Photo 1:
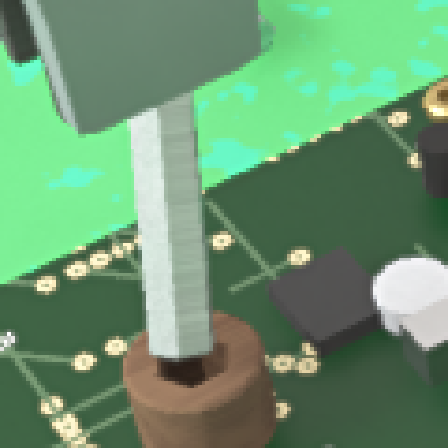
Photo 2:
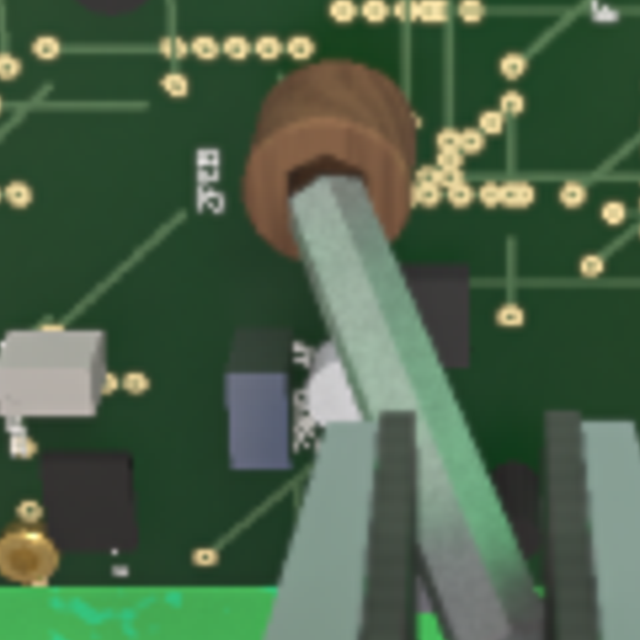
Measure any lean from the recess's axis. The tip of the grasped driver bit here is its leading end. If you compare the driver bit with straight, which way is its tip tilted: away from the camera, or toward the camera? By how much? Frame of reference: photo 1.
Toward the camera, 28 degrees
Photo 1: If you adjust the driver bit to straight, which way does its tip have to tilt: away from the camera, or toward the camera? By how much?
Away from the camera, 28 degrees
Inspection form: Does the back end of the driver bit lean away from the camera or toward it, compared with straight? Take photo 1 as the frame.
The back end leans 28° away from the camera.
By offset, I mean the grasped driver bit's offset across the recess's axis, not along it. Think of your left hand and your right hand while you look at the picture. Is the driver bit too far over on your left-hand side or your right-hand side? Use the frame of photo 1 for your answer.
It's too far over on the left-hand side.
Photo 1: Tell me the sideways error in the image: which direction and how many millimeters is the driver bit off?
Left, 0.7 mm
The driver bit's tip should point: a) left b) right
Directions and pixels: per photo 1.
b
